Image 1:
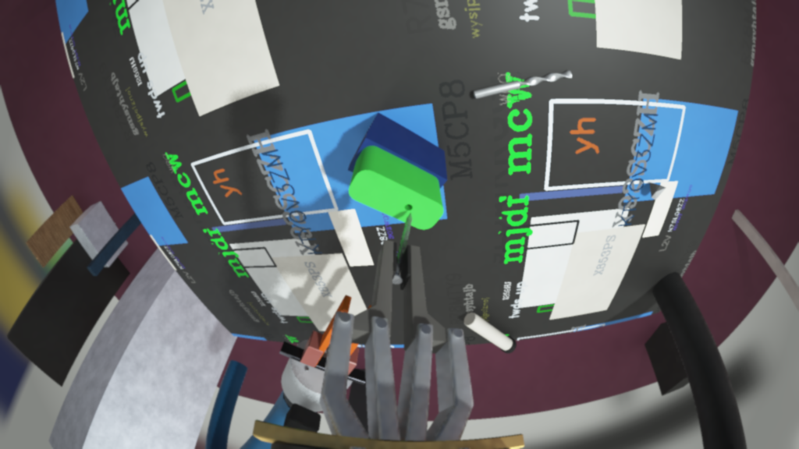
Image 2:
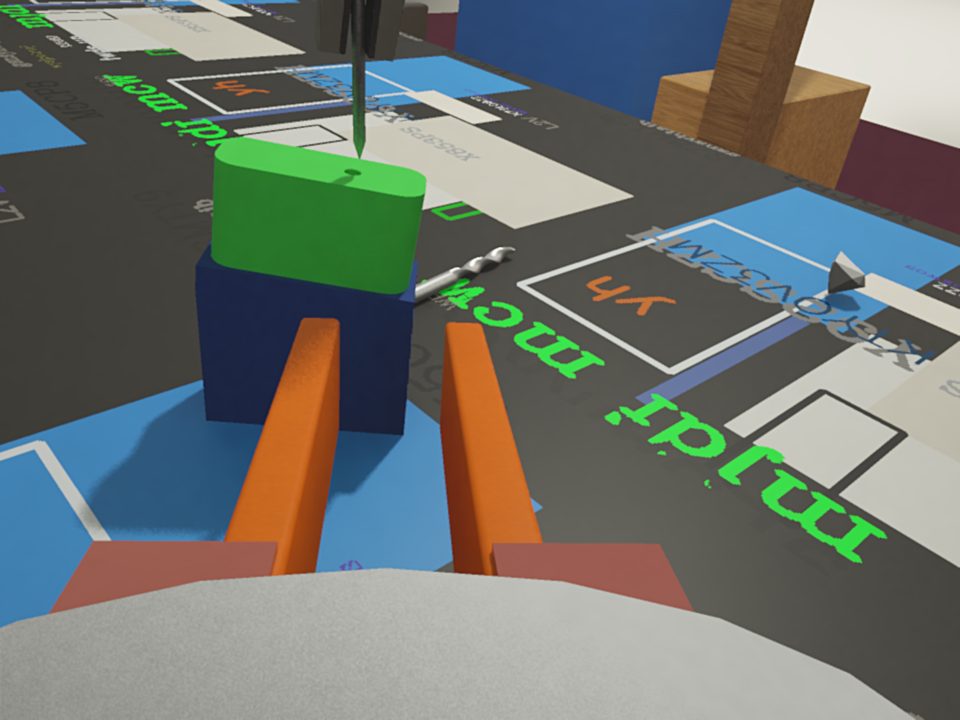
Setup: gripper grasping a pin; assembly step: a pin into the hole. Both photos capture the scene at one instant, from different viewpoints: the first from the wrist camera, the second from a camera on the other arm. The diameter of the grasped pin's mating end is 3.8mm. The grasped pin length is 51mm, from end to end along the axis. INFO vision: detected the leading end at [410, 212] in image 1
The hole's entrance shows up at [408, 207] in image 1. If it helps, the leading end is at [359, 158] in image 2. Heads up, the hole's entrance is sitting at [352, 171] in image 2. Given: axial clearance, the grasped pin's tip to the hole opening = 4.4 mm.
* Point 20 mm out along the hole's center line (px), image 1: [409, 228]
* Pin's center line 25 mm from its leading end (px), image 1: [403, 242]
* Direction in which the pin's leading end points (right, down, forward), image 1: [0.18, -0.70, 0.69]
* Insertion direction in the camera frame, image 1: [0.00, -0.66, 0.75]
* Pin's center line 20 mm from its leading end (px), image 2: [358, 94]
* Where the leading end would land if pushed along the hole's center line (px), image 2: [357, 172]
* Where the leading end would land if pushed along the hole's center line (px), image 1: [410, 208]
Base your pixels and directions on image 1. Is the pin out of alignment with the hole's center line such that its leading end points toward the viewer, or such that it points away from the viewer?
Toward
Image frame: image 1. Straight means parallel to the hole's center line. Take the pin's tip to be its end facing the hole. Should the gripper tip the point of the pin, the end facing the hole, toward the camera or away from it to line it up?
Away from it
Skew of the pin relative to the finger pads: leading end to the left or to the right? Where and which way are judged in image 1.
Right
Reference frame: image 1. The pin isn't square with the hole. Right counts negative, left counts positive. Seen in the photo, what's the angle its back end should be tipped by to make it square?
-11°
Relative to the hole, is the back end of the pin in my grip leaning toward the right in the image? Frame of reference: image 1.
No
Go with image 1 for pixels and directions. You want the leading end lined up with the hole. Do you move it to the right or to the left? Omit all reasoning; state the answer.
Left
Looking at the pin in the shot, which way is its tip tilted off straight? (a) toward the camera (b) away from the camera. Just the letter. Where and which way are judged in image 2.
b
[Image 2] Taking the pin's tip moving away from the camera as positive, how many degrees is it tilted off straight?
9°
